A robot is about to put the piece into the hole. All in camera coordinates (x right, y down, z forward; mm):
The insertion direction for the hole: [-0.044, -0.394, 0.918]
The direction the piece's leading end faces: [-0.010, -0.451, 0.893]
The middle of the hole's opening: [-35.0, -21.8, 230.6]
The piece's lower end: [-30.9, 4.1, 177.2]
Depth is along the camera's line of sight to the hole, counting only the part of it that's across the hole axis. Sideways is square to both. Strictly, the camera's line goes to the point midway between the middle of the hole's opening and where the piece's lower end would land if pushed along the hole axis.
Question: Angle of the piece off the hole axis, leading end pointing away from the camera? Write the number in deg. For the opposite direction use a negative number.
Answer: -4

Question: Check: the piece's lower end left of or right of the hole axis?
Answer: Right

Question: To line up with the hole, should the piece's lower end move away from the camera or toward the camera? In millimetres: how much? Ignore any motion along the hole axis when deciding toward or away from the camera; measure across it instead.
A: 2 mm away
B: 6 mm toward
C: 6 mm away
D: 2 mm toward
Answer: D

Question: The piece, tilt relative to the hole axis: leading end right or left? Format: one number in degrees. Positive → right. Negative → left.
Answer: 1
